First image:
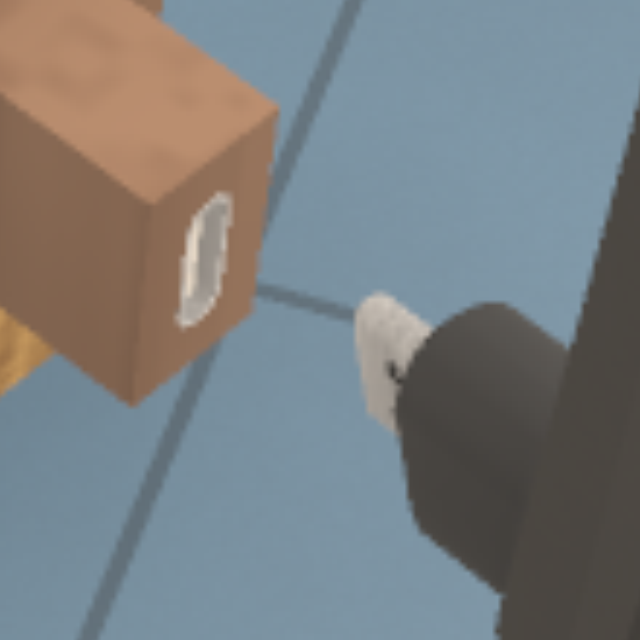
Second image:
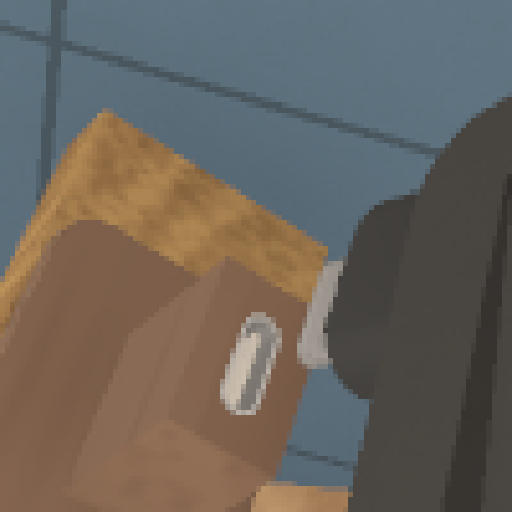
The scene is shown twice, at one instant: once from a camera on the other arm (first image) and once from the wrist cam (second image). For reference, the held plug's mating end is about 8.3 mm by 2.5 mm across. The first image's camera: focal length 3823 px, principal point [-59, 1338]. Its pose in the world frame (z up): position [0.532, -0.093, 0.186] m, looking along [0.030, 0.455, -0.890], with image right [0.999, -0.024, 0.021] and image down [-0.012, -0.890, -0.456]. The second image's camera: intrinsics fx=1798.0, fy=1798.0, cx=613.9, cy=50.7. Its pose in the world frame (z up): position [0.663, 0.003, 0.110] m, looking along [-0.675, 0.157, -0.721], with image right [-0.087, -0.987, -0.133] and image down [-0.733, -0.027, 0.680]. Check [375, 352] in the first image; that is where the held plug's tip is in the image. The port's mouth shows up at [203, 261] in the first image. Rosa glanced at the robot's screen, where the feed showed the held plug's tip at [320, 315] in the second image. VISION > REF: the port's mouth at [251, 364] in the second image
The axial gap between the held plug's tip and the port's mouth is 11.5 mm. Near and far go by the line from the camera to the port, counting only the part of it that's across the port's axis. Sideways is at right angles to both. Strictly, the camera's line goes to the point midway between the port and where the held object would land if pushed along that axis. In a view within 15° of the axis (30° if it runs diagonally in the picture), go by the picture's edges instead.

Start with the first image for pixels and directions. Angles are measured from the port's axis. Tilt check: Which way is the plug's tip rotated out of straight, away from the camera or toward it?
The tip is rotated 15° away from the camera.
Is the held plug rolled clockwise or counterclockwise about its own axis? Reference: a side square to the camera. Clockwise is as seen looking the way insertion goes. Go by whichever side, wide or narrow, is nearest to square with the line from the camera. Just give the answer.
clockwise
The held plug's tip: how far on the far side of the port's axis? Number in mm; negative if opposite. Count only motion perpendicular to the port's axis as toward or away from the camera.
-1
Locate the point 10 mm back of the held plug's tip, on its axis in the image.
[498, 447]
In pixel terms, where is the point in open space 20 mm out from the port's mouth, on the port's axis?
[483, 470]
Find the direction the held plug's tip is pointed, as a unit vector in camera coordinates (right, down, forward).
[-0.57, -0.62, 0.53]
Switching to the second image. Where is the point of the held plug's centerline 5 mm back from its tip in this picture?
[363, 304]
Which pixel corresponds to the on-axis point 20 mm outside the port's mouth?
[400, 255]
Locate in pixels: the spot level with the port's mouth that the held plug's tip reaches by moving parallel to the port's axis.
[237, 375]
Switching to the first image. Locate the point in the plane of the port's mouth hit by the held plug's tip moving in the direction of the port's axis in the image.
[215, 234]
